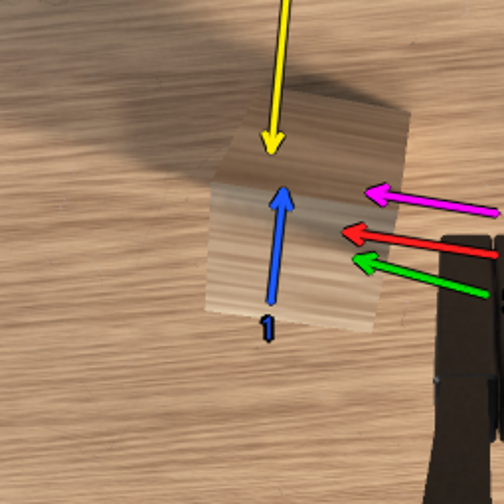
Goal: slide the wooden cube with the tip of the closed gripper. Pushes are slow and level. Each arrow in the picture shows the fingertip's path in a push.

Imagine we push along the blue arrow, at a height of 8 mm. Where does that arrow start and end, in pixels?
From [270, 301] to [283, 191]

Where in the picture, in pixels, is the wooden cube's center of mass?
[314, 205]

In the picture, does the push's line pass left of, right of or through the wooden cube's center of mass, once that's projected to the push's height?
Left of it

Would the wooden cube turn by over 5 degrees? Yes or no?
Yes
